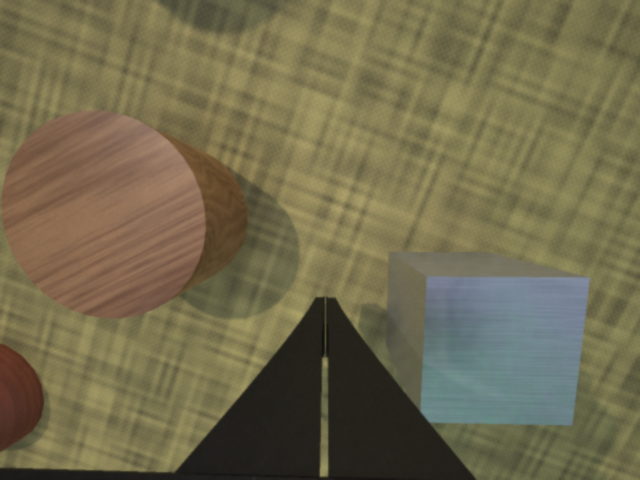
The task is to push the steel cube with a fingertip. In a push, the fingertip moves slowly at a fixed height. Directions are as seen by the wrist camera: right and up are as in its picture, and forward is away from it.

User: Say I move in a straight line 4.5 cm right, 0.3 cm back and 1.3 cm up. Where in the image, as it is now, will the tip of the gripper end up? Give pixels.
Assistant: (454, 276)

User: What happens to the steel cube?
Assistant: It slides, and turns clockwise by about 20° (seen from above).

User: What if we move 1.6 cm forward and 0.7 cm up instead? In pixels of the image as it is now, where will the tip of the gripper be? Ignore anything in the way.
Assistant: (323, 284)

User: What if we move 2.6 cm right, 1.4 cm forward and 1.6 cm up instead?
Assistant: (388, 262)
